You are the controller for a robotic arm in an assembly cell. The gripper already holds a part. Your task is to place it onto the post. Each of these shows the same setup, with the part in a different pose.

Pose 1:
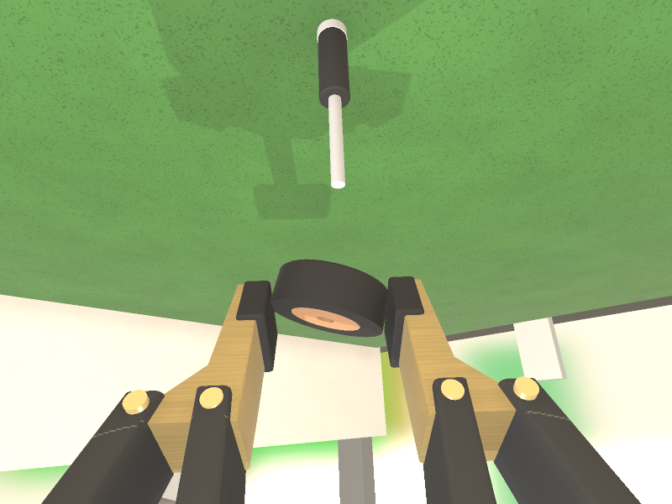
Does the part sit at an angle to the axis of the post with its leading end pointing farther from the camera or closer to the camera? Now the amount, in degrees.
Farther, 1°
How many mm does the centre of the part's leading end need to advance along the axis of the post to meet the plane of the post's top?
34.0 mm

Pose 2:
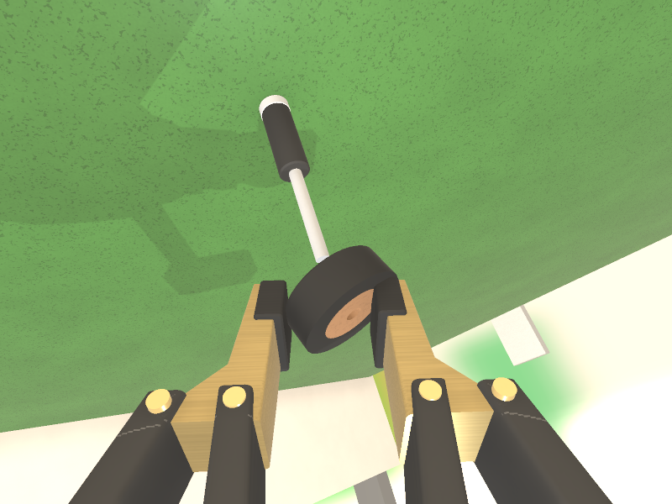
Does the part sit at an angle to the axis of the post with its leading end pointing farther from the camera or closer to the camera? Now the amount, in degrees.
Farther, 4°
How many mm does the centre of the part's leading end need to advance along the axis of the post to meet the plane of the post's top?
11.3 mm

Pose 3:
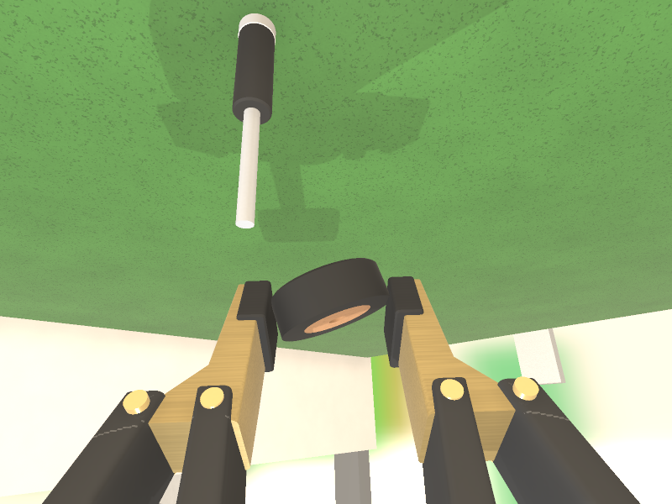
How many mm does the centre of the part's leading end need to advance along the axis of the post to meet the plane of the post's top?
10.0 mm

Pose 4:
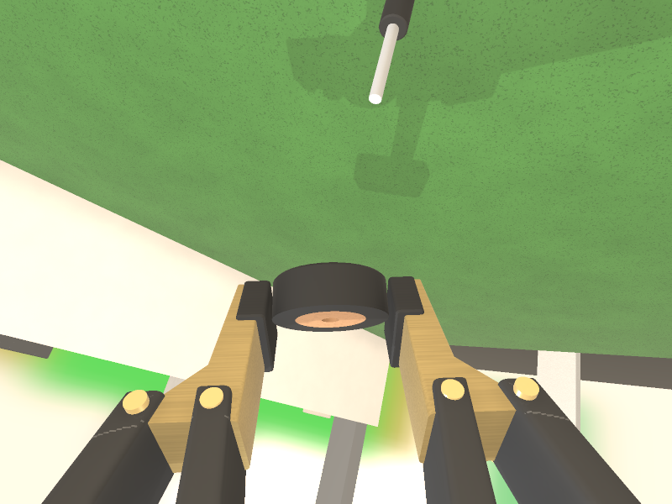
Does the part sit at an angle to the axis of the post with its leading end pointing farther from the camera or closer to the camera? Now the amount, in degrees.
Farther, 2°
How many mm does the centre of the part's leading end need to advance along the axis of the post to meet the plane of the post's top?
70.7 mm

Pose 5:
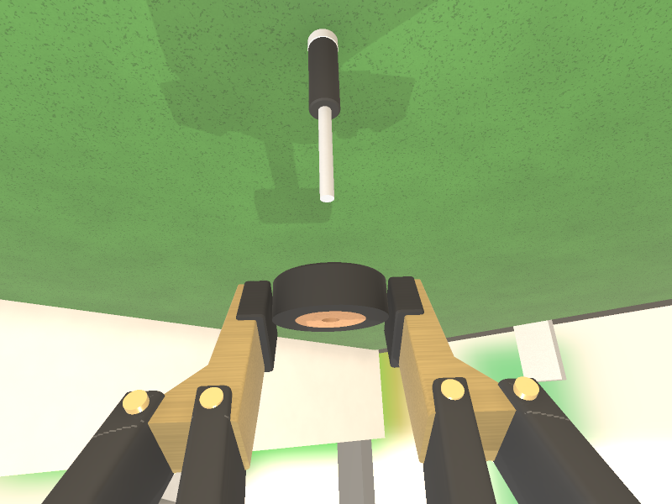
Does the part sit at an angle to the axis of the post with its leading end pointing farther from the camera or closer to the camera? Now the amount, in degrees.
0°
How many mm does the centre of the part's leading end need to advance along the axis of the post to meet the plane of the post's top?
28.7 mm

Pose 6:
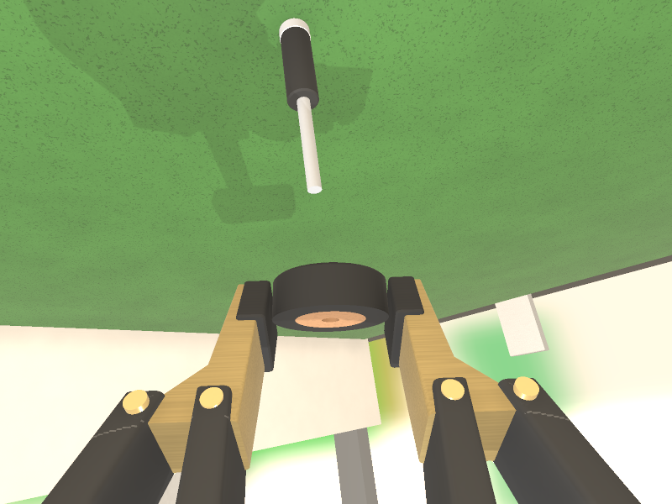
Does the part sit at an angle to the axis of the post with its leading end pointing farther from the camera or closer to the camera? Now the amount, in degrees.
Farther, 1°
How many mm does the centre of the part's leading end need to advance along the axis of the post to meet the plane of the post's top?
31.3 mm

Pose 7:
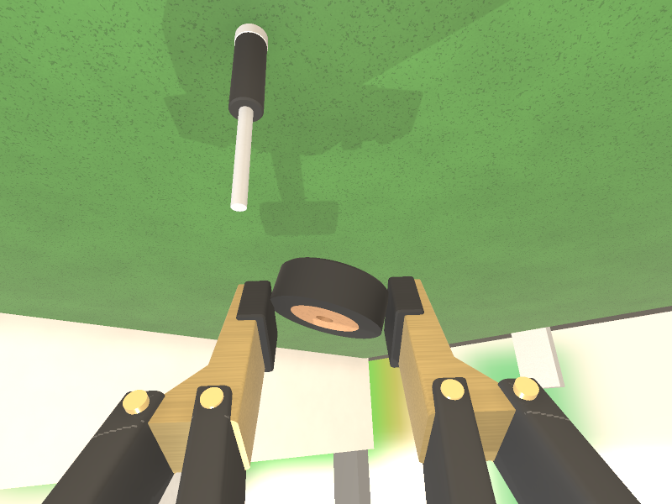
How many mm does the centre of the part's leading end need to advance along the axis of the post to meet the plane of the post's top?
20.9 mm

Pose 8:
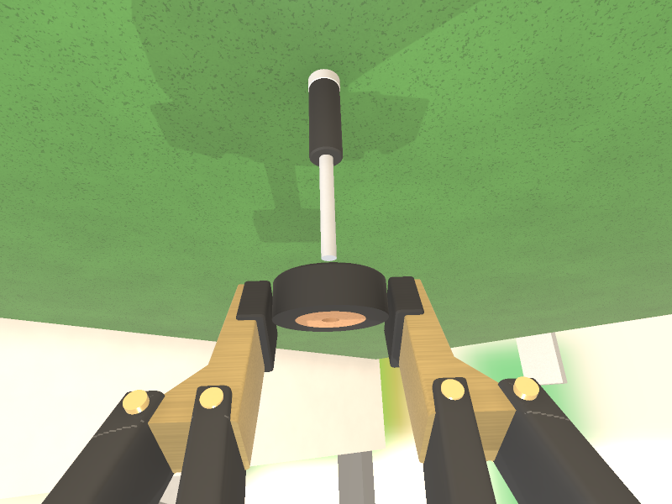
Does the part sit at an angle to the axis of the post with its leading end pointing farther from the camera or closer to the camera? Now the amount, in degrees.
0°
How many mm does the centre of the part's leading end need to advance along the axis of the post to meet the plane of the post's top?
7.5 mm
